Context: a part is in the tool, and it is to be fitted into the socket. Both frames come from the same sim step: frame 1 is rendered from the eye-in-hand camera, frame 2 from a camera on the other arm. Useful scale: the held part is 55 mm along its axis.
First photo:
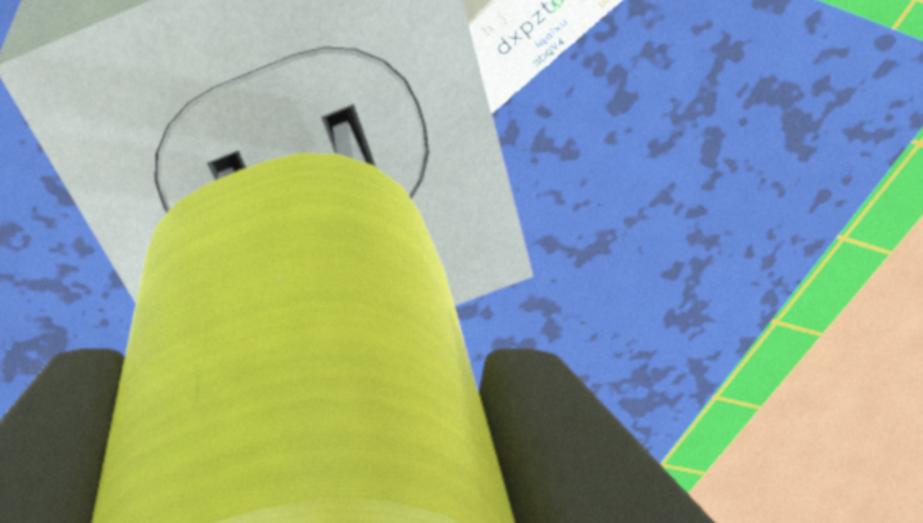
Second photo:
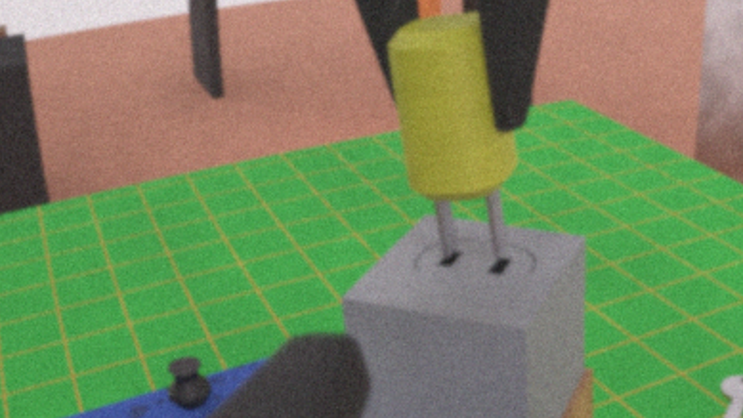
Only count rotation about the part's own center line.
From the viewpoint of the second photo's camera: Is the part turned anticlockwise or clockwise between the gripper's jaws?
anticlockwise
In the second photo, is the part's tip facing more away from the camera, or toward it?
away
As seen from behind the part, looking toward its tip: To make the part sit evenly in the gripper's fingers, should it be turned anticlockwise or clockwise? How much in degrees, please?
clockwise, 24 deg
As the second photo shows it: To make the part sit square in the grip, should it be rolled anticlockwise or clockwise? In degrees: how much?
clockwise, 24 deg
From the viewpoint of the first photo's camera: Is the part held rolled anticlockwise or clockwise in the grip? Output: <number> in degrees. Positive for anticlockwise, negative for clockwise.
24
